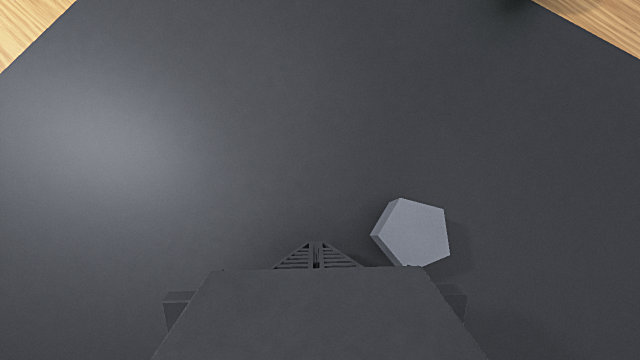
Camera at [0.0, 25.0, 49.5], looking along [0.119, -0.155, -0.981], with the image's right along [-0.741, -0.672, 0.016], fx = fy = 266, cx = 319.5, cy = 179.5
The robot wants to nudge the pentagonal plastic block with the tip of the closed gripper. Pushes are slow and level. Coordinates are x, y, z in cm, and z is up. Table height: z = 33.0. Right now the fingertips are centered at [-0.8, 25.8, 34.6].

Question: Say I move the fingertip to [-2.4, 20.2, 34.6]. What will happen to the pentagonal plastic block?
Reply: It slides, and turns clockwise by about 50° (seen from above).
